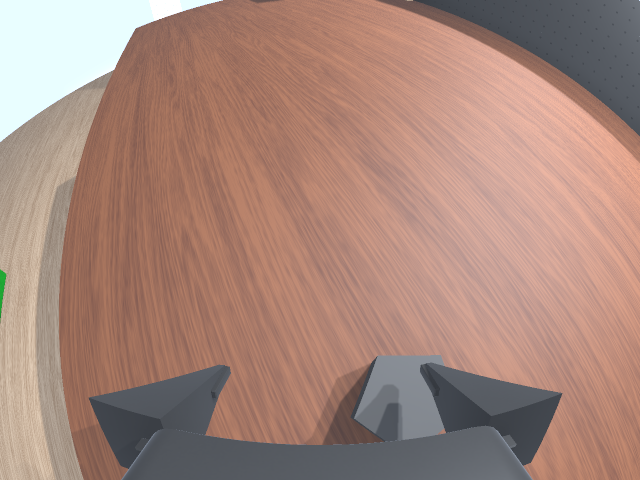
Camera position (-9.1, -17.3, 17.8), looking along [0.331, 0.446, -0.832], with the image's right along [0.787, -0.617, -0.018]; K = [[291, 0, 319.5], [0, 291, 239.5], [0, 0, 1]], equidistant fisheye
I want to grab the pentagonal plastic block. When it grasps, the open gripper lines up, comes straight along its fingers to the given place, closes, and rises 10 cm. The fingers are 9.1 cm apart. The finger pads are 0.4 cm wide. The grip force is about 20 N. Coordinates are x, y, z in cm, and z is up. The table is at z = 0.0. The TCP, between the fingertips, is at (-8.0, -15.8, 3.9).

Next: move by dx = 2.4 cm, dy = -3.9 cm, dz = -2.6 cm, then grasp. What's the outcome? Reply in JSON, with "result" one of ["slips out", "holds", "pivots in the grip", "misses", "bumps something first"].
{"result": "holds"}

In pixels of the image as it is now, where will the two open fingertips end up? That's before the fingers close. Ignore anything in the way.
(320, 408) and (476, 392)
